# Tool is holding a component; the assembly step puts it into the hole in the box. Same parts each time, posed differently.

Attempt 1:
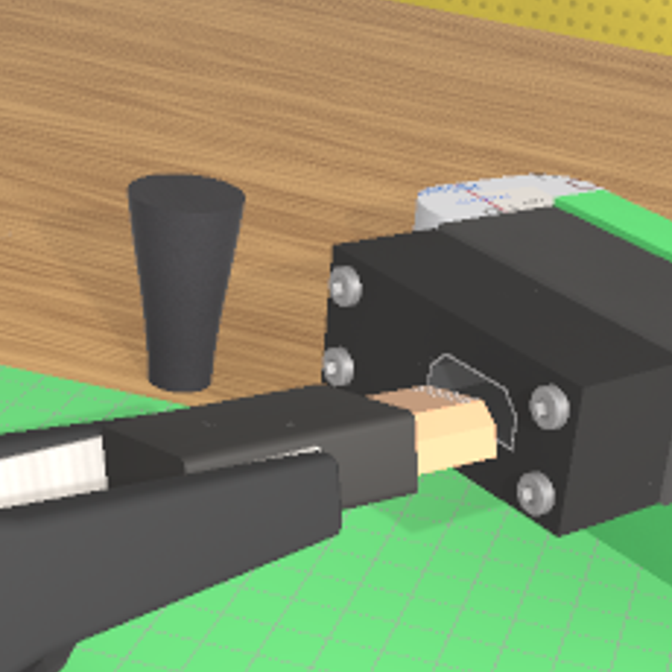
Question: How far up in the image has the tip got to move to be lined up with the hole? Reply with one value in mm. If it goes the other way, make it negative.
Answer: +3
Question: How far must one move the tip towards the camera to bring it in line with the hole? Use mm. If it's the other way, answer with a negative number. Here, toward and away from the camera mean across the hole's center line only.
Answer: -6
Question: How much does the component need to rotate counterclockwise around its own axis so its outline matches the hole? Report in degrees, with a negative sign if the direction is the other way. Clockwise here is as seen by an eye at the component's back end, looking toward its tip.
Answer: -15
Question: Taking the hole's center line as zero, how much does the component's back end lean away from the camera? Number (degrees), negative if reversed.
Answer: +3

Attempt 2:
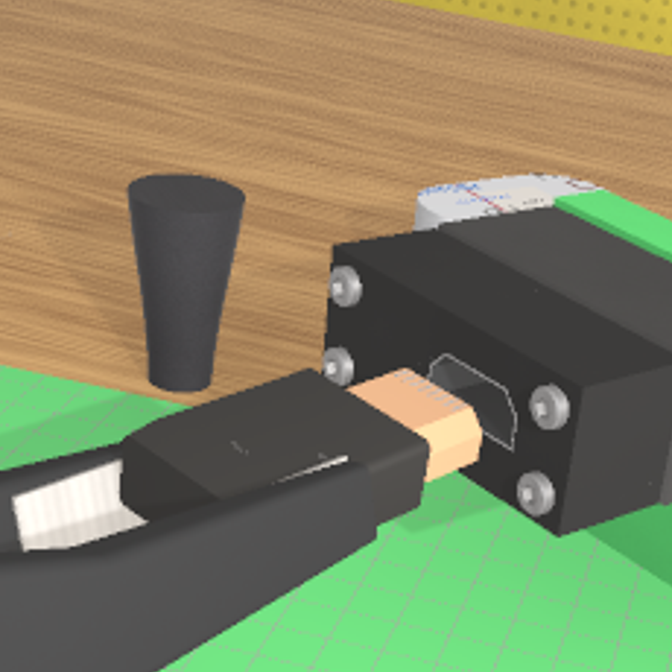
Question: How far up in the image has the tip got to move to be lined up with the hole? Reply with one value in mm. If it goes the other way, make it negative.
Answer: 0
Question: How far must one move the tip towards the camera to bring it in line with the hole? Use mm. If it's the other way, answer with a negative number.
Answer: +2
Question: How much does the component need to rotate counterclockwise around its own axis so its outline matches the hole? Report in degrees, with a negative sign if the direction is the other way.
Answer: +5
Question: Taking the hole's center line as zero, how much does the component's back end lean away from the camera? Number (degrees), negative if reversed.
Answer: -7

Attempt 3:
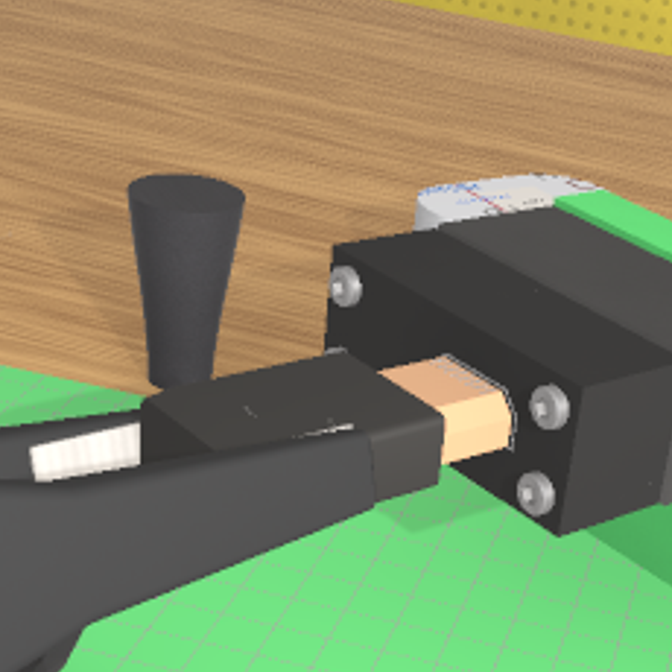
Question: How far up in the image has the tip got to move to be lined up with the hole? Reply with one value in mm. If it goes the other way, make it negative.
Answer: 0
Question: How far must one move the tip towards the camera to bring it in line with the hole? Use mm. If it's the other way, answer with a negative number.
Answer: 0
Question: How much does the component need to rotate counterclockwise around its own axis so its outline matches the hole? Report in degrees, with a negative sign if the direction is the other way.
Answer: 0
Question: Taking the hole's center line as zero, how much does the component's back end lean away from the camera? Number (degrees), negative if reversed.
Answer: 0

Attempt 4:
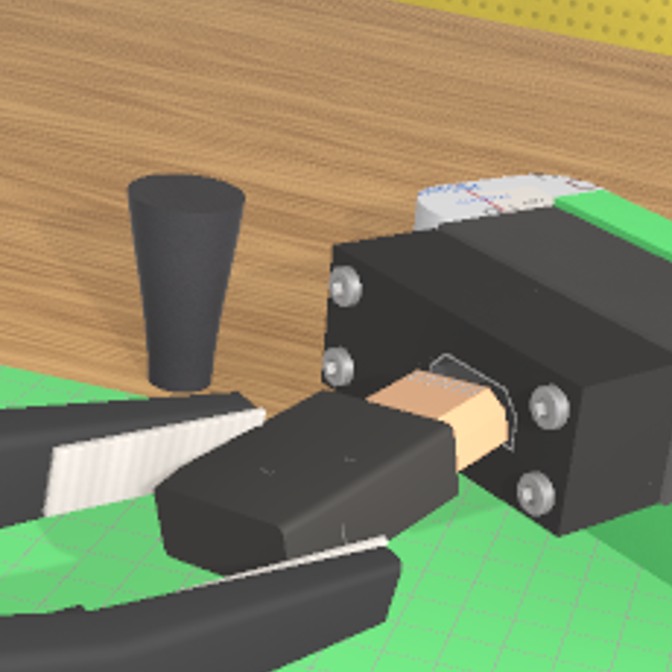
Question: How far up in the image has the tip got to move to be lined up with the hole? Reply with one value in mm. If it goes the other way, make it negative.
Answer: 0
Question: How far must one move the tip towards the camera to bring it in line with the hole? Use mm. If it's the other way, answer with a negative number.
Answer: 0
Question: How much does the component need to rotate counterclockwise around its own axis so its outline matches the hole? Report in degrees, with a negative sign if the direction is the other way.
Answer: -8
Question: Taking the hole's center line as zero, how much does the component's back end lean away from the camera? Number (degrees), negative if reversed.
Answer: -7

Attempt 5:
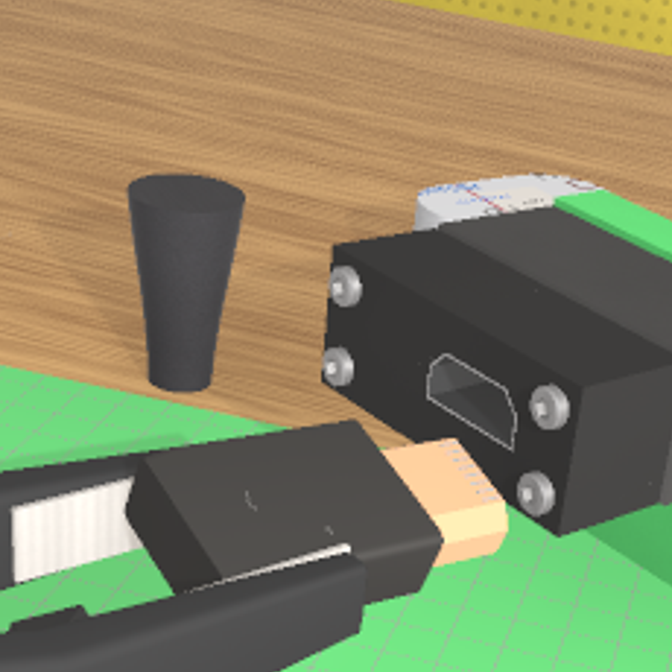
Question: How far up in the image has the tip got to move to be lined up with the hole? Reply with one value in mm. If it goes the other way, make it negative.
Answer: +14
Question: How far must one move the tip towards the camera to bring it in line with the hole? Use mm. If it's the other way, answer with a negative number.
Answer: -5
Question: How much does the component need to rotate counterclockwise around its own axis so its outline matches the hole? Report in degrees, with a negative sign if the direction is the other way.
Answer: +18

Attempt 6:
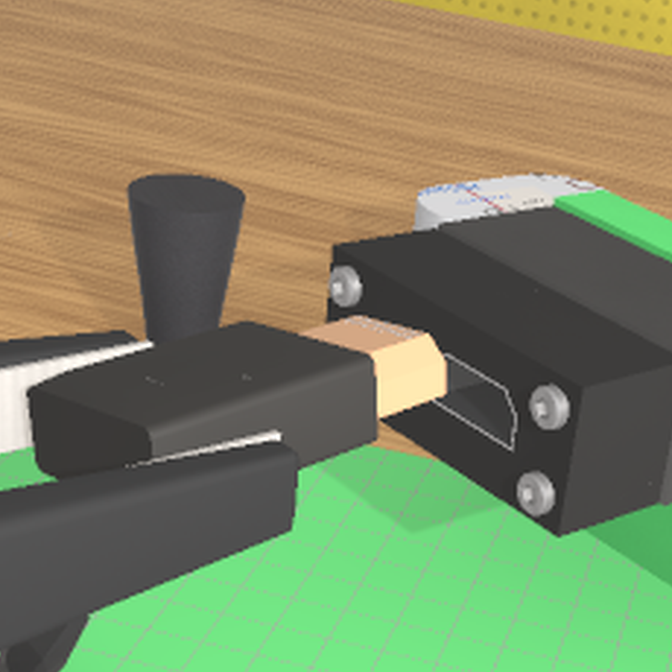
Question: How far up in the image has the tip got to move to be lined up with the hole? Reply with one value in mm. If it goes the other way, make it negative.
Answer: -9
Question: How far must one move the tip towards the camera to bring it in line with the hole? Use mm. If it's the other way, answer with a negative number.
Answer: -15
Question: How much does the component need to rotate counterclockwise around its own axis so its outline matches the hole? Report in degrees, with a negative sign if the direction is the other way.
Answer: -10
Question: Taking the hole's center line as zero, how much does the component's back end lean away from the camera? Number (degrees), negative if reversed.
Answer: -6

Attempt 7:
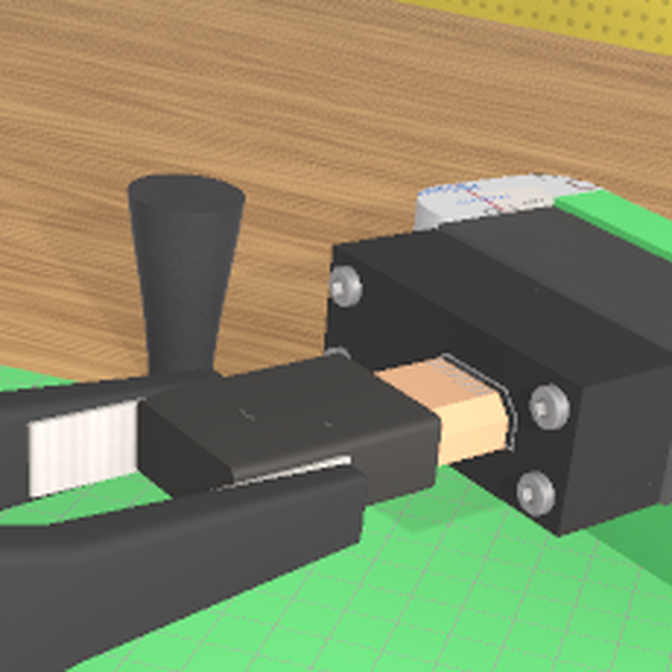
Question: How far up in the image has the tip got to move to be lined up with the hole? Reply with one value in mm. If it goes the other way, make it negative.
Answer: 0
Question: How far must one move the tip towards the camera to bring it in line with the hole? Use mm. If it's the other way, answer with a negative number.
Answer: 0
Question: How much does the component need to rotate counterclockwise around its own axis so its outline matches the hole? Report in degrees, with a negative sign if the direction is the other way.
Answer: 0
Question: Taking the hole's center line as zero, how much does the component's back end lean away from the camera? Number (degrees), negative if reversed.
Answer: 0

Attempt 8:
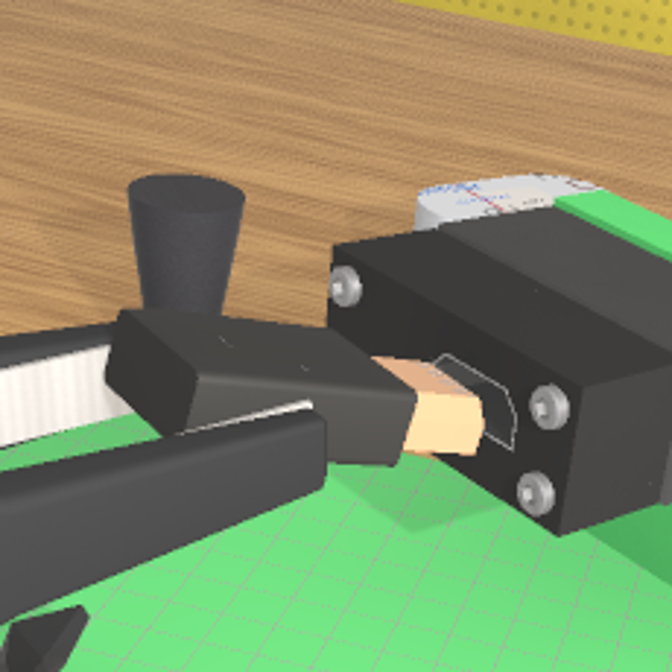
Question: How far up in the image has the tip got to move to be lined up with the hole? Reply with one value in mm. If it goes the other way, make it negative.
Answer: 0
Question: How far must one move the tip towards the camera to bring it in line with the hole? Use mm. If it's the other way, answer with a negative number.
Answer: 0
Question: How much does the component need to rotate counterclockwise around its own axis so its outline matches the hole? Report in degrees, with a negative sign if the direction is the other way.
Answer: 0
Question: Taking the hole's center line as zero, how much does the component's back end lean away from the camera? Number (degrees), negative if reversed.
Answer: -2
